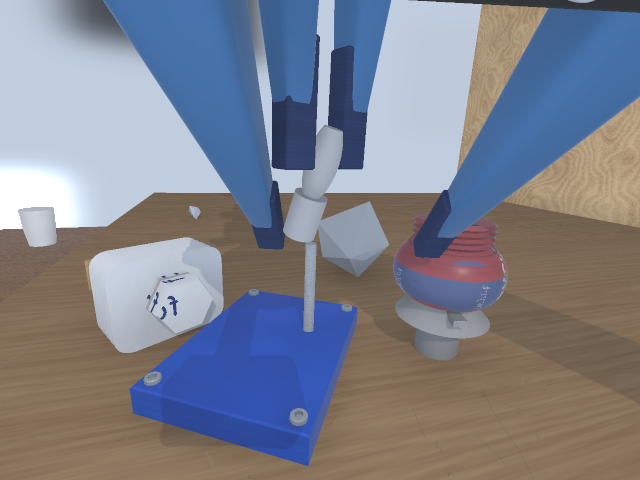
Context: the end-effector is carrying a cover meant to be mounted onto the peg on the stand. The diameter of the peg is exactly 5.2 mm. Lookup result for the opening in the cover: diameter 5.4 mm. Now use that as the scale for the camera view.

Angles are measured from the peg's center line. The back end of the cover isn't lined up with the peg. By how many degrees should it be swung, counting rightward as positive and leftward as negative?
-15.7°

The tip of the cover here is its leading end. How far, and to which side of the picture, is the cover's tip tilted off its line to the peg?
15.7° to the left

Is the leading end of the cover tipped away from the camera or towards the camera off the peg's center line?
Away

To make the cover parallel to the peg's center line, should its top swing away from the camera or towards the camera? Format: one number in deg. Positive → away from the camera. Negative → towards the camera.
+11.1

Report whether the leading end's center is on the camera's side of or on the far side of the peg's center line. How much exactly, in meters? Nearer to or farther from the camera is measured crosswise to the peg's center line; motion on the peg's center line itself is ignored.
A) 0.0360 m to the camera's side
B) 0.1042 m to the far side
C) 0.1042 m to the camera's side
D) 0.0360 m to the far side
A

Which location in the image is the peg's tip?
(311, 243)

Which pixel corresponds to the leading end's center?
(298, 234)

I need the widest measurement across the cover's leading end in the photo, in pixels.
32 px

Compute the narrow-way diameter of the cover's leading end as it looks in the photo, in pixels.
14 px

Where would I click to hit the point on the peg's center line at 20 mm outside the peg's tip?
(312, 200)

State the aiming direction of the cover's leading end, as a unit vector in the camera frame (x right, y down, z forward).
[-0.31, 0.85, 0.42]

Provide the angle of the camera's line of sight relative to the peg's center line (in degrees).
73.9°

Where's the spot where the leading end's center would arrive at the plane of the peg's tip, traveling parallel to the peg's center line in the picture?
(297, 271)

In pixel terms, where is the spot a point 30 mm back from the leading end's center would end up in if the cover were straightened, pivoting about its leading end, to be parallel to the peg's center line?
(300, 143)

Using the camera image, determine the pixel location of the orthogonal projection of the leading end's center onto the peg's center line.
(312, 214)
